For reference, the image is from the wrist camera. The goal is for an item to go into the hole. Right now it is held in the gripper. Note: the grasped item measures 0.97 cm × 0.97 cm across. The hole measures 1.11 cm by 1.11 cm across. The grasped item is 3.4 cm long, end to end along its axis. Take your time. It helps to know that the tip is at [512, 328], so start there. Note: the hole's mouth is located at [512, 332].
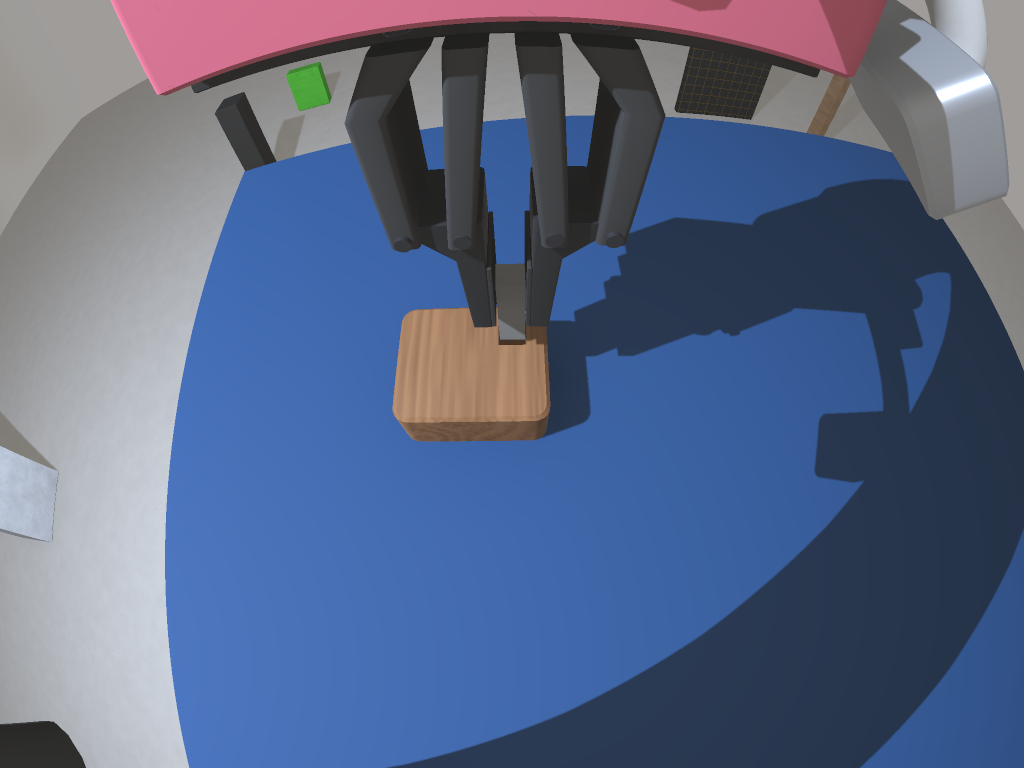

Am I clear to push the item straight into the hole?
Yes. It's lined up and straight, so slide it straight in.
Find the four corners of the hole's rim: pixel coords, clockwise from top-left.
[498, 321], [525, 321], [526, 344], [498, 345]
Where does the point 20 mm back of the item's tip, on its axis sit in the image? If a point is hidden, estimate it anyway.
[511, 299]
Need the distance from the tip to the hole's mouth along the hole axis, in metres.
0.003
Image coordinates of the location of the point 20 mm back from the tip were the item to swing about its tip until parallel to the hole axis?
[511, 299]
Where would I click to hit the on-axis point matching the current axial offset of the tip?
[512, 329]
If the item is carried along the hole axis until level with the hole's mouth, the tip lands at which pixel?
[512, 332]
